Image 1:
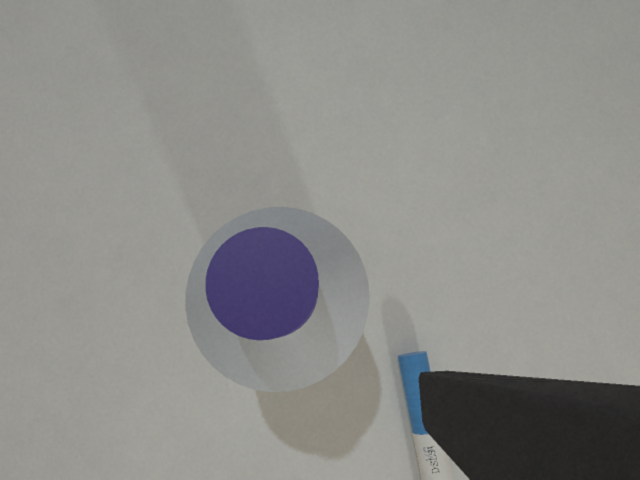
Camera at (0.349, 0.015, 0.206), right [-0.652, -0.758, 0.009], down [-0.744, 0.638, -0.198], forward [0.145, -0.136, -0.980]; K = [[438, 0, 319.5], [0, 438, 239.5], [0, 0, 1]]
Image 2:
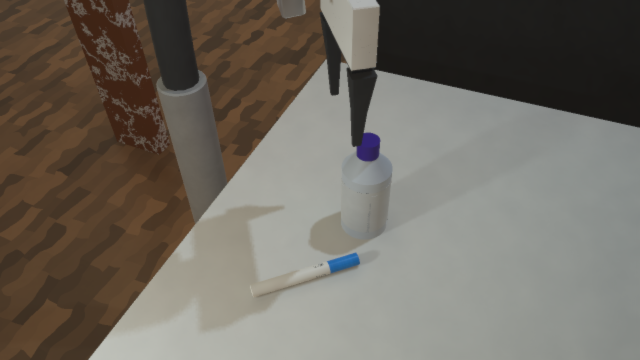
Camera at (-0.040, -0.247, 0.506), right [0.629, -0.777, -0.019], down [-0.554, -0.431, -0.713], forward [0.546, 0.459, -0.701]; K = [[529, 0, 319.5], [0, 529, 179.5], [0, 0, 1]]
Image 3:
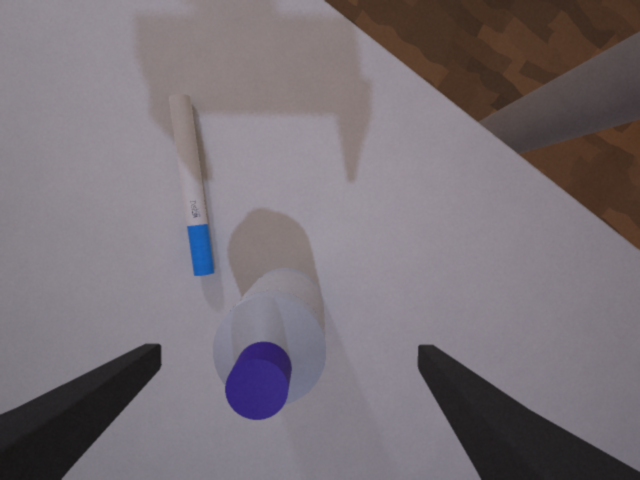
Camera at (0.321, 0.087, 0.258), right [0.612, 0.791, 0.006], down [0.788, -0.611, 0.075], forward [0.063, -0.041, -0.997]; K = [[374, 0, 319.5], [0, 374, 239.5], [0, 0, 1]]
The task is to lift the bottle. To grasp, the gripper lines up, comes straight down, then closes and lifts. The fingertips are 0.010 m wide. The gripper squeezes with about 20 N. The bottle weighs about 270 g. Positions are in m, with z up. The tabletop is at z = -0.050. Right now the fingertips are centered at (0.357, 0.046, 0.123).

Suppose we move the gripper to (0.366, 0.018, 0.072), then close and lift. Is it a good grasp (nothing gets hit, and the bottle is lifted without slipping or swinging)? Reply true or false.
true
